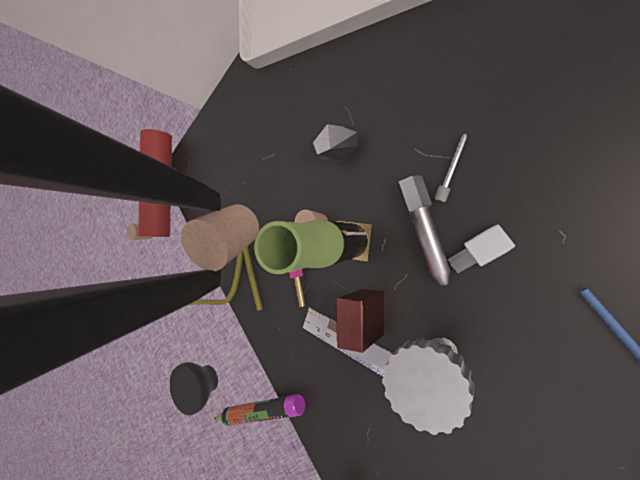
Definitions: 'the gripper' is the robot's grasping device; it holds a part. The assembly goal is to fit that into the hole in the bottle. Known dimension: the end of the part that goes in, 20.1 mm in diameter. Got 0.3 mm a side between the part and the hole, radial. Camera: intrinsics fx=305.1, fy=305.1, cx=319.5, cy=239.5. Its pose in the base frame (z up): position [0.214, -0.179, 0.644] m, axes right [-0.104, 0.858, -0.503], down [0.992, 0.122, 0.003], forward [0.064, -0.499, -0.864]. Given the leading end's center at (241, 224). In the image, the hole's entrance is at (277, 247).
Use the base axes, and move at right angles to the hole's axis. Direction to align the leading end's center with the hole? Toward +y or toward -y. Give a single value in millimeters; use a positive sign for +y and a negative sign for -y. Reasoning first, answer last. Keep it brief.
Move toward the bottom of the picture ≈ 11.1 mm, along [0.99, 0.13, -0.02]
Move away from the viewer ≈ -13.5 mm, along [0.13, -0.98, 0.16]
y: 11.1 × 0.13 + -13.5 × -0.98 = 14.7 mm
Answer: 14.7
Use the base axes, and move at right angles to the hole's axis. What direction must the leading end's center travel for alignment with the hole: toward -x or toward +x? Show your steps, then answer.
Move toward the bottom of the picture ≈ 11.1 mm, along [0.99, 0.13, -0.02]
Move away from the viewer ≈ -13.5 mm, along [0.13, -0.98, 0.16]
x: 11.1 × 0.99 + -13.5 × 0.13 = 9.2 mm
Answer: +x
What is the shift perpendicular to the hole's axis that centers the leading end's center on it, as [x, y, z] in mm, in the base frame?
[9.2, 14.7, -2.4]
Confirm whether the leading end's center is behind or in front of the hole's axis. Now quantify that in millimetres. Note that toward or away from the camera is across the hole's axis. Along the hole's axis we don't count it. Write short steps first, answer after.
Leading end at (241, 224), hole at (277, 247)
Gap along the axis ≈ 7.9 mm
Pushed straight in, it lands at (251, 224)
Its miss has a component of 25.2 px away from the viewer
Scale that way ≈ 1.86 px/mm
Offset = 25.2 / 1.86 = 13.5 mm
Answer: 13.5 mm behind
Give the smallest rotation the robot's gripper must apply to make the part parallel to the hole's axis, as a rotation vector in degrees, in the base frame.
[1, -21, 3]
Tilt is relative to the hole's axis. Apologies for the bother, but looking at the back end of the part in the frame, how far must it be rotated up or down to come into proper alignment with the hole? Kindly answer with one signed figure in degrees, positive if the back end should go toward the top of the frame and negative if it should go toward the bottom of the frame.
+21°
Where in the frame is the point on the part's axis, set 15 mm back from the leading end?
(220, 236)
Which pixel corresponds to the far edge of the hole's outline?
(257, 247)
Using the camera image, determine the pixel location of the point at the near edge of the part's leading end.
(258, 223)
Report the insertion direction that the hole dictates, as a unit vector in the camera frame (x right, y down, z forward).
[0.36, -0.02, 0.93]
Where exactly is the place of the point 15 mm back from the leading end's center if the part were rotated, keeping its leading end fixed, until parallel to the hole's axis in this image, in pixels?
(219, 223)
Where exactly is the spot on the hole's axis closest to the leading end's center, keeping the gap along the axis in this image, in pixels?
(268, 248)
